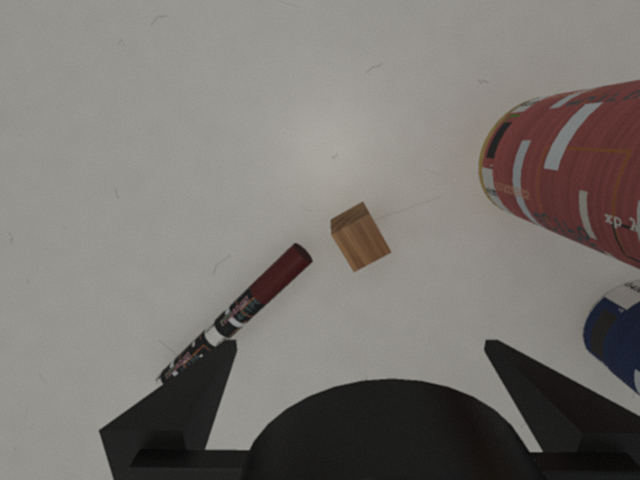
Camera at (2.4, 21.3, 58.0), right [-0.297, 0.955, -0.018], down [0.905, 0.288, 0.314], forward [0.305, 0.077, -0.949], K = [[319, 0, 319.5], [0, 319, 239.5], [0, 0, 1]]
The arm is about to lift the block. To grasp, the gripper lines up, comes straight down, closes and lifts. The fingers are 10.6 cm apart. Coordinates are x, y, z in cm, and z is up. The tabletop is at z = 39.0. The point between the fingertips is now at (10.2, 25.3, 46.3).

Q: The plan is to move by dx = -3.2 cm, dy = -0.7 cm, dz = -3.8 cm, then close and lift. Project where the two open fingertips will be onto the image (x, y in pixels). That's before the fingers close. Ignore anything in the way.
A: (257, 244) and (466, 243)

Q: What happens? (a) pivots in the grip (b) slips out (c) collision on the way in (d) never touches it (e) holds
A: d

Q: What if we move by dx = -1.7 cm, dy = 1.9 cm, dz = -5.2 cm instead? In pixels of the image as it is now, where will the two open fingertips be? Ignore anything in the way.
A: (299, 273) and (485, 272)

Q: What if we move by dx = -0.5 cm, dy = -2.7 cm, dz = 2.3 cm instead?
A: (147, 353) and (450, 353)

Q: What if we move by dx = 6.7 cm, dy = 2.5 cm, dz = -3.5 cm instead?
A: (268, 408) and (444, 409)

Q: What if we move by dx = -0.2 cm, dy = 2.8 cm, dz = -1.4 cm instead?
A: (302, 338) and (526, 338)
